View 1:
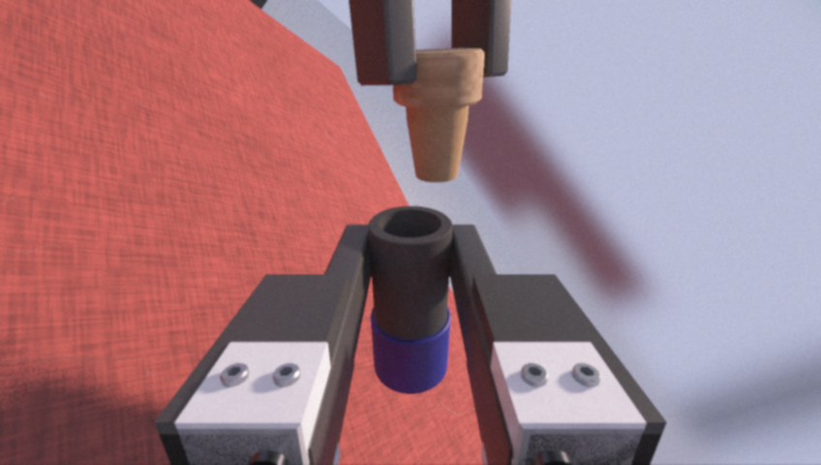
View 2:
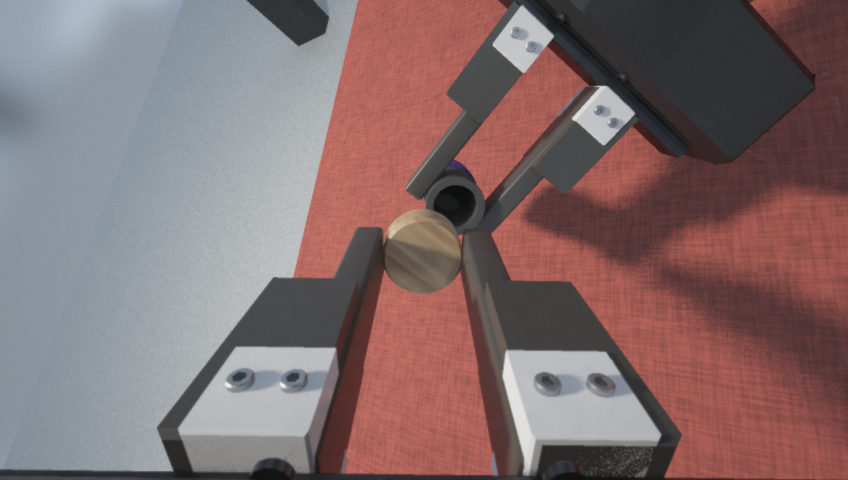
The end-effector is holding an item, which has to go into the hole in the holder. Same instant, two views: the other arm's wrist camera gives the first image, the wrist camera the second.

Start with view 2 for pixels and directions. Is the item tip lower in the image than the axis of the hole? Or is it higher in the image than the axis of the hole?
lower
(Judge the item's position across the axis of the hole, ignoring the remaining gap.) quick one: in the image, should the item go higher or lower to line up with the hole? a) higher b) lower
a
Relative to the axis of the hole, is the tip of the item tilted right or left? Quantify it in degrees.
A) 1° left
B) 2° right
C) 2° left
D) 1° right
C
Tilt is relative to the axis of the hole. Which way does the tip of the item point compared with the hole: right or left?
Left
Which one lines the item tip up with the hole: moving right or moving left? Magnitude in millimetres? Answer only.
right, 16.5 mm
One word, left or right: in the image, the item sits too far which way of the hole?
left
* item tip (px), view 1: [436, 174]
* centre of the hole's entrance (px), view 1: [410, 222]
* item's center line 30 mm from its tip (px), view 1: [436, 84]
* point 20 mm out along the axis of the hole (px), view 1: [410, 165]
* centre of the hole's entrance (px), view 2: [455, 207]
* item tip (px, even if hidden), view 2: [420, 226]
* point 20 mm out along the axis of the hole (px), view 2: [459, 218]
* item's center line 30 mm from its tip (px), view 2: [422, 248]
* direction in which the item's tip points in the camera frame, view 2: [-0.03, -0.32, 0.95]
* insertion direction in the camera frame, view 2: [0.00, -0.31, 0.95]
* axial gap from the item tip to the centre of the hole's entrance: 11.6 mm
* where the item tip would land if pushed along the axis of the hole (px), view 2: [420, 219]
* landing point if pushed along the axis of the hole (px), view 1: [435, 204]
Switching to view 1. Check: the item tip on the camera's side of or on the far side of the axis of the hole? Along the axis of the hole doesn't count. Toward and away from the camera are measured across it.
far side
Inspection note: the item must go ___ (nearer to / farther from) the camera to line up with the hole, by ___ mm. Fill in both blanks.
Nearer to, 15.1 mm
